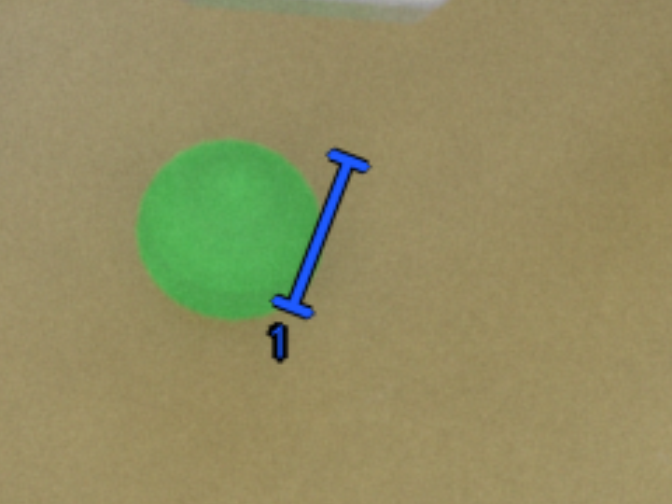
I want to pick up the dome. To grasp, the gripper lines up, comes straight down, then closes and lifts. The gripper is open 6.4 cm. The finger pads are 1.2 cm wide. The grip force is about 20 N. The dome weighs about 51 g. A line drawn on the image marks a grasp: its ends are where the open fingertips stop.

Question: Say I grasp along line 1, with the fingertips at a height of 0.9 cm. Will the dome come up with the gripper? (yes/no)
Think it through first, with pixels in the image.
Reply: Open fingertips: [292, 306] and [348, 160]
Way in: clear.
The fingers overlap it by 1.4 cm from their tips.
They only catch its edge, so the first finger pushes it aside.
Answer: no
